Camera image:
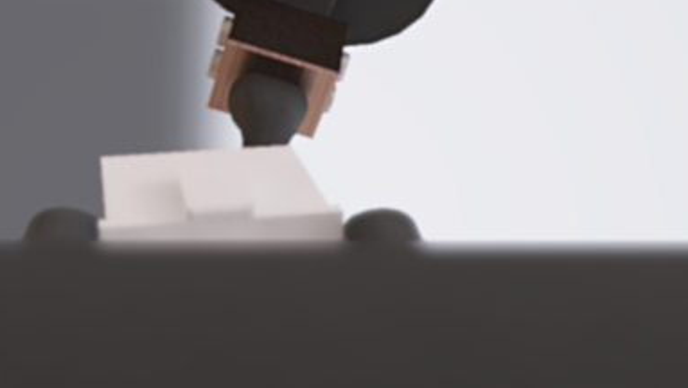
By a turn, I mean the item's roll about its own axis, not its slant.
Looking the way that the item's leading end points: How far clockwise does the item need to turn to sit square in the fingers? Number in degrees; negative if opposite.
1
